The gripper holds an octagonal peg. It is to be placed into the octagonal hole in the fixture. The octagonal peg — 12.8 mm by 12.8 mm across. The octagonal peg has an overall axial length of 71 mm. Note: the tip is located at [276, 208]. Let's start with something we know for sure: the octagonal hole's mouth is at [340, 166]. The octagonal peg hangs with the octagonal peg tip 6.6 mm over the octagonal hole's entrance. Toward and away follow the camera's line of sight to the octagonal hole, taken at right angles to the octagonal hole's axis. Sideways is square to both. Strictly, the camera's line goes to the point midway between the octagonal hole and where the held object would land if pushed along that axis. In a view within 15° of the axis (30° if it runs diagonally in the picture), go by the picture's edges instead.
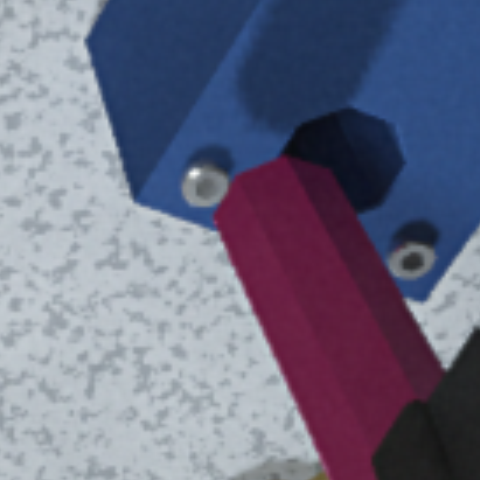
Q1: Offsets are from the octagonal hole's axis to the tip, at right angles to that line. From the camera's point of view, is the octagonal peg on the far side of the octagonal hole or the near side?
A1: The near side
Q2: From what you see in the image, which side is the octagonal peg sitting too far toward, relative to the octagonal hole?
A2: The left
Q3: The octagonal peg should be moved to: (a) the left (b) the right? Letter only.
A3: b
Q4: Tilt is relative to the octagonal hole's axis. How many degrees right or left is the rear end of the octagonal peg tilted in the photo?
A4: 3.2° right.
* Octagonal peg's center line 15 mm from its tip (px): [323, 301]
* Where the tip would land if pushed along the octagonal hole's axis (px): [259, 168]
